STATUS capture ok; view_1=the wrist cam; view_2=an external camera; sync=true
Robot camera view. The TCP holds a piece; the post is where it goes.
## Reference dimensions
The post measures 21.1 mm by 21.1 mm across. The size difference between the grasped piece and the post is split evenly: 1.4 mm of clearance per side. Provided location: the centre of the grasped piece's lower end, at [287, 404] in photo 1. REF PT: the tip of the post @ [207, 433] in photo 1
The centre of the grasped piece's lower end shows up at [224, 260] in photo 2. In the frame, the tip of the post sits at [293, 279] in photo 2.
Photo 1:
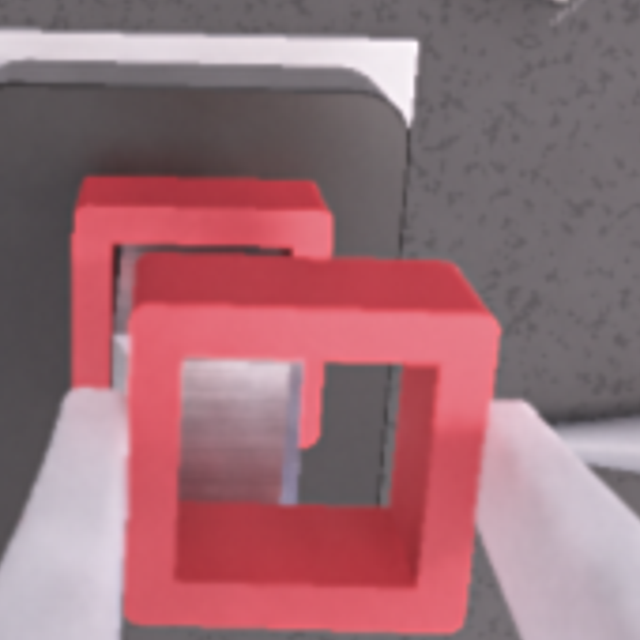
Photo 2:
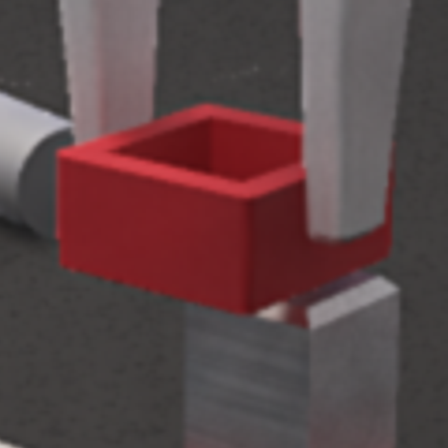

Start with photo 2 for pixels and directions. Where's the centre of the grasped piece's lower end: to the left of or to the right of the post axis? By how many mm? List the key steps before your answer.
Leading end at [224, 260], post at [293, 279]
Gap along the axis ≈ 2.1 mm
Pushed straight on, it lands at [224, 275]
Its miss has a component of 68.5 px to the left
Scale that way ≈ 7.24 px/mm
Offset = 68.5 / 7.24 = 9.5 mm
Final answer: Left, 9.5 mm
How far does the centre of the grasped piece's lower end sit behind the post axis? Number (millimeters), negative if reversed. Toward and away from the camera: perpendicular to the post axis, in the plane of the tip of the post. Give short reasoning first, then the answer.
Photo 2: leading end at [224, 260], post at [293, 279]
Photo 1: leading end at [287, 404], post at [207, 433]
Let g be the gap along the axis, d the offset away from photo 2's camera, and s the offset to the right in photo 2
s ≈ -9.5 mm
In photo 2 it looks 2.4 mm out along the axis: 0.95 g + 0.32 d = 2.4
In photo 1 it looks -2.4 mm out along the axis: 0.43 g + 0.78 d + 0.46 s = -2.4
Solving: g = 2.1 mm, d = 1.4 mm
Final answer: 1.4
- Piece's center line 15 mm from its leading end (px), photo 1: [301, 469]
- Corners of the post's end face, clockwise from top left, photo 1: [131, 359], [289, 363], [280, 504], [128, 500]
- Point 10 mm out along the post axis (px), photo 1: [210, 475]
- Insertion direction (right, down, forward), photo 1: [0.01, -0.31, 0.95]
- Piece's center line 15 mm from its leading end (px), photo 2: [225, 157]
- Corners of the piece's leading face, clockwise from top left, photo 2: [54, 266], [204, 210], [395, 255], [247, 318]
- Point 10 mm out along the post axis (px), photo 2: [294, 210]
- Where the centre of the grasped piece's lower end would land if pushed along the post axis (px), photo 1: [285, 396]
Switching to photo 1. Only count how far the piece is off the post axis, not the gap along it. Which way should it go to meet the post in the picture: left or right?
Left
